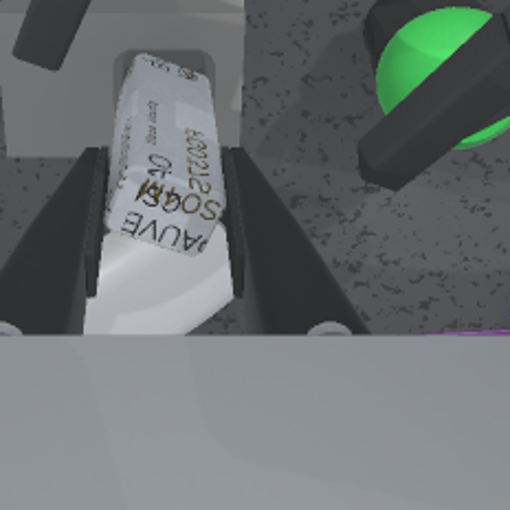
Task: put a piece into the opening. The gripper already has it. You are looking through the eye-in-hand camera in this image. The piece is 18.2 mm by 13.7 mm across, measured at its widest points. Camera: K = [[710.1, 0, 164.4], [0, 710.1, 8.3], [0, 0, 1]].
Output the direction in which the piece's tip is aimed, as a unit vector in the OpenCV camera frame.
[-0.01, -0.34, 0.94]
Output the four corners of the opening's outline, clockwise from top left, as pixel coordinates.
[117, 53], [211, 53], [209, 118], [118, 118]
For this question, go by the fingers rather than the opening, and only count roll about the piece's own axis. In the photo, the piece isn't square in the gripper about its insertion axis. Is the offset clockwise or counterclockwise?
Clockwise
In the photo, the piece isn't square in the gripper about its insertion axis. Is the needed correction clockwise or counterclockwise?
Counterclockwise
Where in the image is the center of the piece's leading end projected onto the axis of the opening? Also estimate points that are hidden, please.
[164, 96]
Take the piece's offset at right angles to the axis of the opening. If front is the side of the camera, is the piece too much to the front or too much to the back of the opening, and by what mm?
Too much to the front, 2.0 mm.
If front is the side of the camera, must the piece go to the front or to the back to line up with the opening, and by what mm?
To the back, 2.0 mm.
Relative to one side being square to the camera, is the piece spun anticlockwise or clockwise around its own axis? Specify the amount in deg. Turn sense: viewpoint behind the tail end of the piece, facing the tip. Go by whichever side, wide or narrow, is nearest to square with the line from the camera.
Clockwise, 22 deg
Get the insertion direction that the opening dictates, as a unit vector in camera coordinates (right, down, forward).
[0.00, -0.36, 0.93]
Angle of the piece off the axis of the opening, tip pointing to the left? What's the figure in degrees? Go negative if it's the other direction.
0
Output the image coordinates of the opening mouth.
[164, 86]
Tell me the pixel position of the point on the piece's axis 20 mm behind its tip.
[164, 133]
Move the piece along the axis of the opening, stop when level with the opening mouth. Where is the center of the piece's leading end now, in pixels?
[163, 79]
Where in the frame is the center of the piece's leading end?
[163, 89]
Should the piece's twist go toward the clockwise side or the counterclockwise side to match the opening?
counterclockwise
